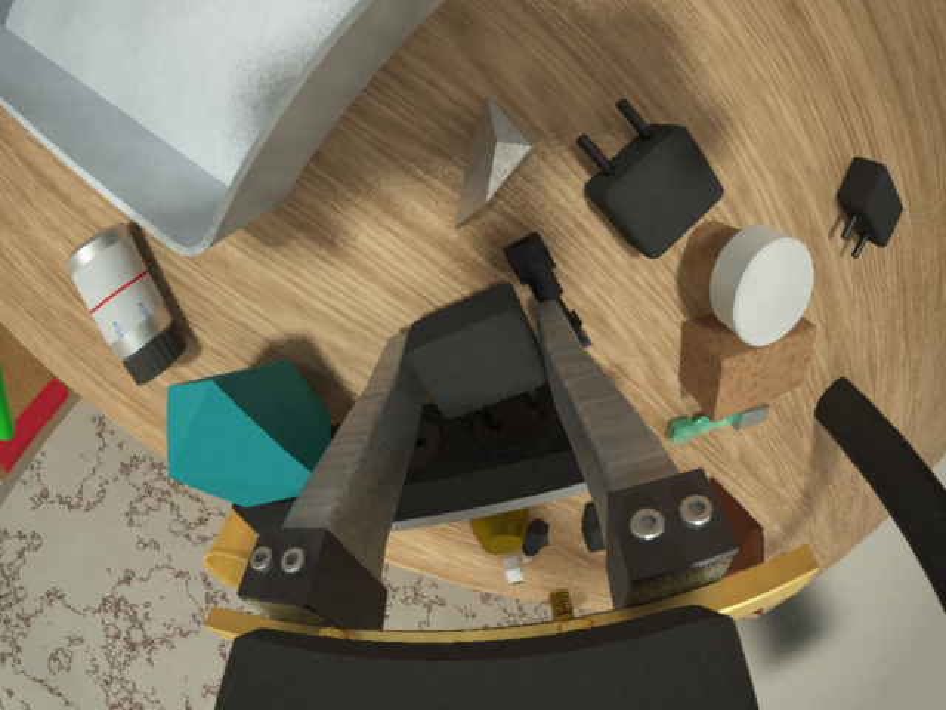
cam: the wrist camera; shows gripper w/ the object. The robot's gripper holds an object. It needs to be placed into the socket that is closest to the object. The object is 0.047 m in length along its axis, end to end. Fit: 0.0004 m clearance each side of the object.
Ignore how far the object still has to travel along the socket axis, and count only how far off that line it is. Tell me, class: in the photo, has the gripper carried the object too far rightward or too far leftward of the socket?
It has carried it too far leftward.

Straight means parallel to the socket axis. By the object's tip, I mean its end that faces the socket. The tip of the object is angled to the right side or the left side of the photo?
It is angled to the right side.

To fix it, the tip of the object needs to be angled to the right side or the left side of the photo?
It needs to be angled to the left side.
